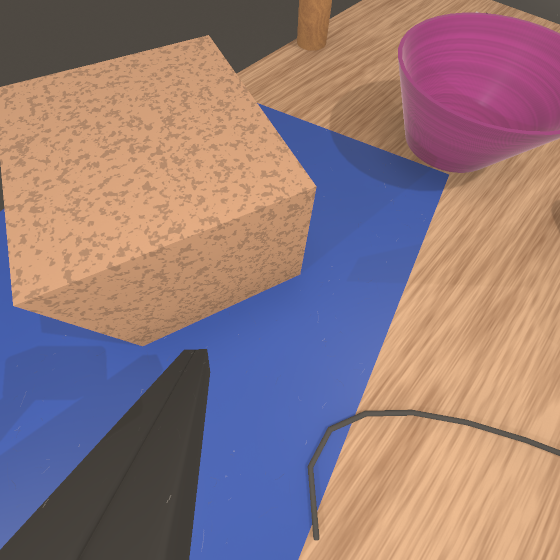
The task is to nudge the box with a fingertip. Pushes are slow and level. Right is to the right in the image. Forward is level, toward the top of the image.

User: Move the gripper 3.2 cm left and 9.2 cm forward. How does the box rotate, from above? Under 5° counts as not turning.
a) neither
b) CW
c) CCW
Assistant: a

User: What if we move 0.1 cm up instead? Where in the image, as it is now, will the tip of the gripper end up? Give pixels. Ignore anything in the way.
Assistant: [197, 358]

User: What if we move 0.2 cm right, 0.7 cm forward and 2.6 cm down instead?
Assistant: [217, 351]

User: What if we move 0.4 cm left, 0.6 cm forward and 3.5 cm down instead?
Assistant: [211, 353]
